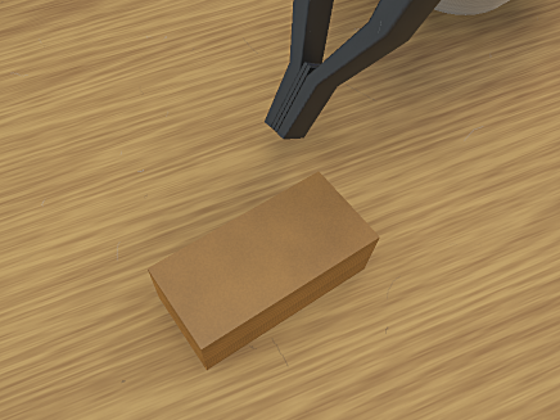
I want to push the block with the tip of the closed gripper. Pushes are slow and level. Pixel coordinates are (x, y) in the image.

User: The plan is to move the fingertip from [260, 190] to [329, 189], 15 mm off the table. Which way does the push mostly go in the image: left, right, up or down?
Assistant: right

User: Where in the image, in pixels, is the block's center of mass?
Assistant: [263, 268]

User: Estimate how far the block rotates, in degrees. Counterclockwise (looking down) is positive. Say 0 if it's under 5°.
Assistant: -12
